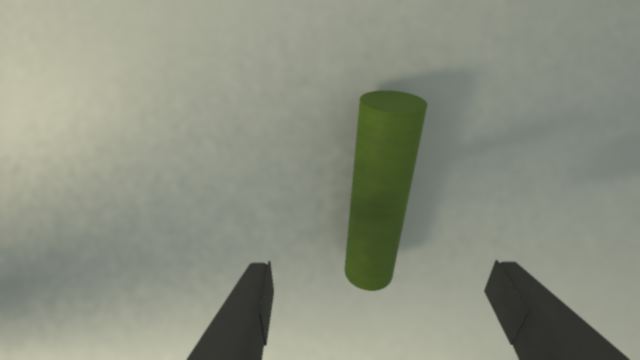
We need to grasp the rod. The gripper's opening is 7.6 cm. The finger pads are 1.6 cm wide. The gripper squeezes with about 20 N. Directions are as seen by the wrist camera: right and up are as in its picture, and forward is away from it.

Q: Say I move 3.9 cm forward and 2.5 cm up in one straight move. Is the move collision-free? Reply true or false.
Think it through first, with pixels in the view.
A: Path of the gripper's tip: (380, 276) to (365, 198)
Height above the table: 4.1 cm to -0.6 cm
After 4.1 cm, a finger hits the table at (281, 192).
Answer: false
